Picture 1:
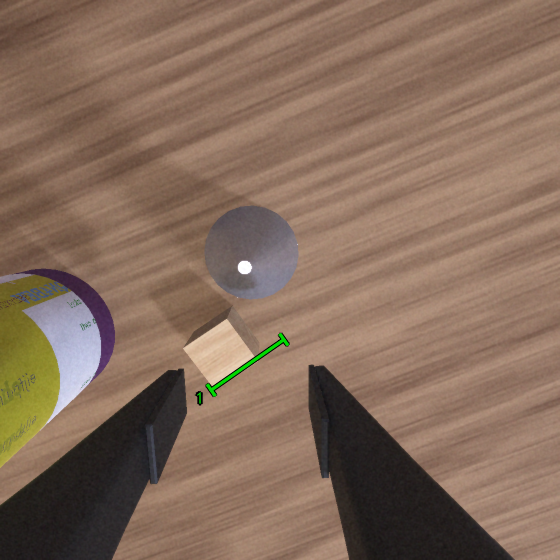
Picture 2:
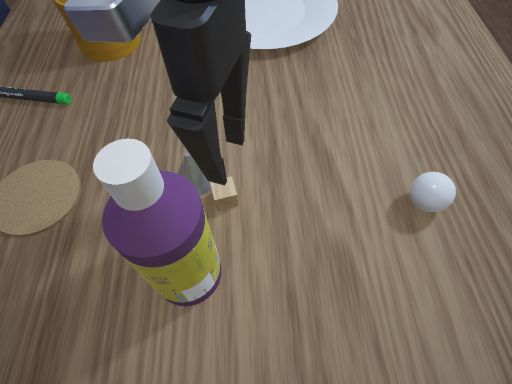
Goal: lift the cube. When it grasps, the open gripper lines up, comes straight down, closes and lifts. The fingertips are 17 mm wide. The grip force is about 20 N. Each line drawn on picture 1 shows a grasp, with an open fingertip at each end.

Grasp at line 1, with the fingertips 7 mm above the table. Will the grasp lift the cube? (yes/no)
yes
